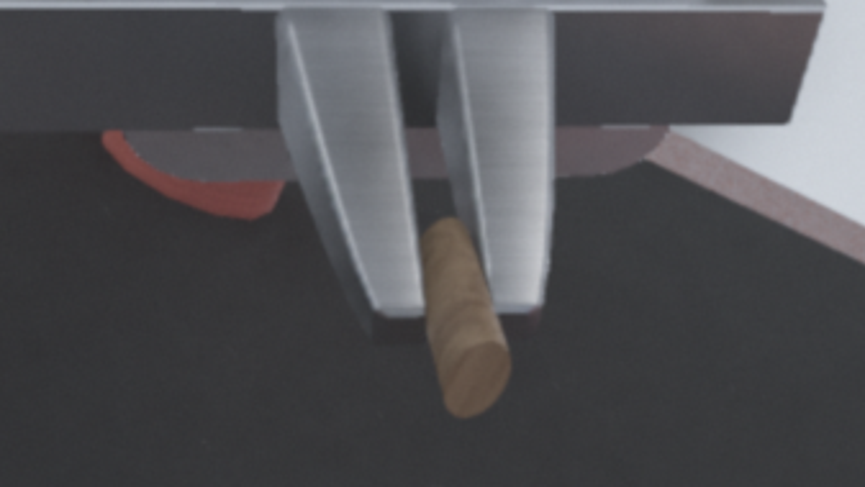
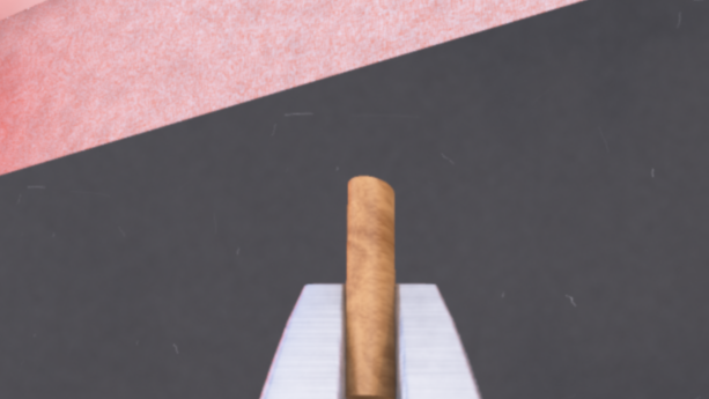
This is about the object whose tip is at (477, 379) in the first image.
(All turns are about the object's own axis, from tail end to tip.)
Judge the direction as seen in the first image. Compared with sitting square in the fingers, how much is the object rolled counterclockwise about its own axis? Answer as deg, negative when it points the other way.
-25
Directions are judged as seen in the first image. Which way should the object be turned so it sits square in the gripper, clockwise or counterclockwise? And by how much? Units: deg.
Counterclockwise, 25°
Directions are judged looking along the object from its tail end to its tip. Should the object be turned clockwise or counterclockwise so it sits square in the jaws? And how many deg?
Clockwise, 25°
